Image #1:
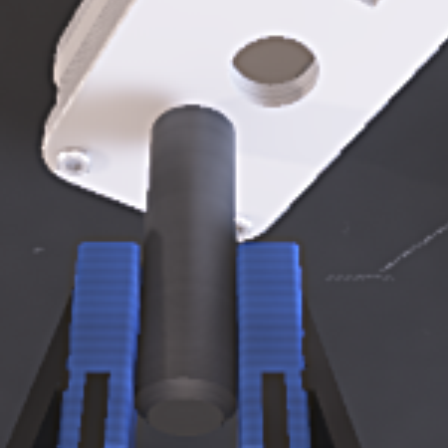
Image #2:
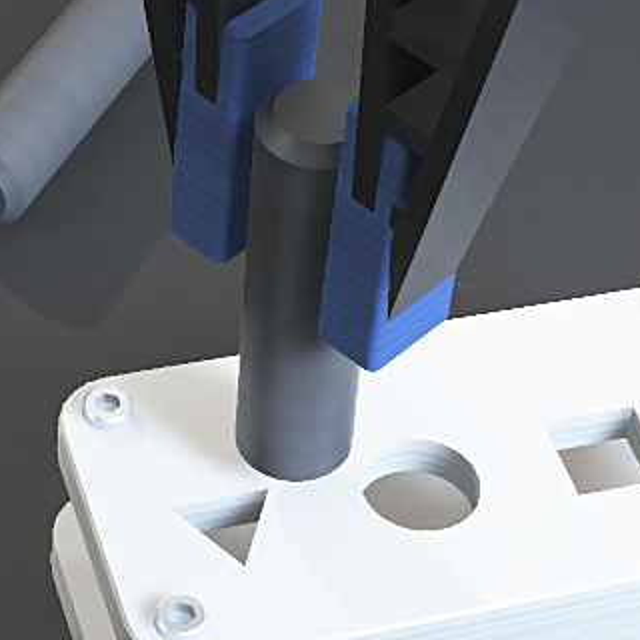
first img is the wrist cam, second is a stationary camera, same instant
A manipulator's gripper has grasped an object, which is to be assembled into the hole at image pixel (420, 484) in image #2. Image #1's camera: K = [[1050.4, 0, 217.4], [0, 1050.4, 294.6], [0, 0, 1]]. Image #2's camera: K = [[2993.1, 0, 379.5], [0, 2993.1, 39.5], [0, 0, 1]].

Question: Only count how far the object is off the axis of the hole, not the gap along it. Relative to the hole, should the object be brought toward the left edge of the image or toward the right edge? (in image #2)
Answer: It should be brought toward the right edge.
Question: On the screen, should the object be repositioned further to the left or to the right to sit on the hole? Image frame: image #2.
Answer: It should be repositioned further to the right.
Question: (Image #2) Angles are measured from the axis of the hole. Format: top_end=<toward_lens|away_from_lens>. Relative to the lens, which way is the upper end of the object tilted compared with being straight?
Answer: top_end=toward_lens
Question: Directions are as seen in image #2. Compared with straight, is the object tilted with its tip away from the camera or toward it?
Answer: It's tilted with its tip away from the camera.
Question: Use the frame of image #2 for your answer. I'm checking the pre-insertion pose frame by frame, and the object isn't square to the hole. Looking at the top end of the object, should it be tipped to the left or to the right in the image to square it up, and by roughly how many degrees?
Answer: To the right, about 2°
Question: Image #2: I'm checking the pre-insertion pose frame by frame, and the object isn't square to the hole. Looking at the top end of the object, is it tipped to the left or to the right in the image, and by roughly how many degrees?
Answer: To the left, about 2°
